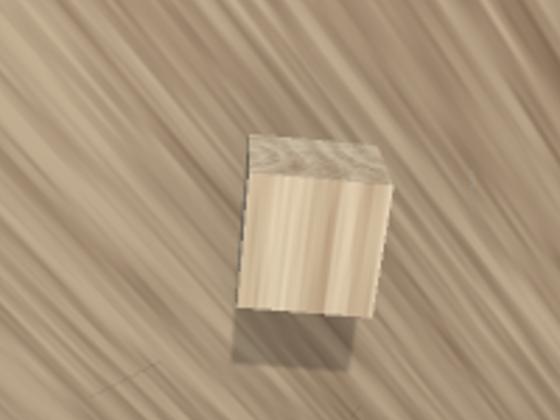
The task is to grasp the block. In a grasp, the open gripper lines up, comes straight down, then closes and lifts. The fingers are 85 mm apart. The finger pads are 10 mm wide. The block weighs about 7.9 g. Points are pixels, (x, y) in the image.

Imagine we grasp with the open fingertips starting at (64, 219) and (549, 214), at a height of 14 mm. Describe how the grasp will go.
It's held firmly, and lifts cleanly.
